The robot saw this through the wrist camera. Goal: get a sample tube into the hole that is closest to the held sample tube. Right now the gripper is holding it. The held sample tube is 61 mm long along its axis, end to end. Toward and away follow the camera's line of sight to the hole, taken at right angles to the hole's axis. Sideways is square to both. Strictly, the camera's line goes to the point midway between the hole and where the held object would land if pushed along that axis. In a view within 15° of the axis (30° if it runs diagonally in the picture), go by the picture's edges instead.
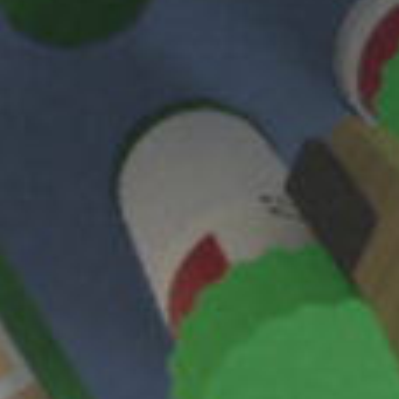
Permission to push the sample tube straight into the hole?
Yes. It's lined up and straight, so slide it straight in.
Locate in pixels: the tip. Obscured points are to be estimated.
(197, 185)
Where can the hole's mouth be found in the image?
(194, 181)
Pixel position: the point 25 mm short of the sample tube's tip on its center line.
(241, 265)
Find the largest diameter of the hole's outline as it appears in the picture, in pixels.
165
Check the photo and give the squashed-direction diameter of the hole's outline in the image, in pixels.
151
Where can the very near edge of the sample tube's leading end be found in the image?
(163, 126)
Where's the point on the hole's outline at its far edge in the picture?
(230, 246)
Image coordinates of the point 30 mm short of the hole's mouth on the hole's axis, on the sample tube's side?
(248, 277)
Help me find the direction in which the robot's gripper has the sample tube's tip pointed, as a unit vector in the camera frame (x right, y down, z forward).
[0.01, -0.42, 0.91]
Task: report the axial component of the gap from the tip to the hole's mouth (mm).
1.5
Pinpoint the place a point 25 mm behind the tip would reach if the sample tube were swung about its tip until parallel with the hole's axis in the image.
(241, 264)
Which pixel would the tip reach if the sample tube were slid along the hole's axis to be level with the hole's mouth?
(194, 181)
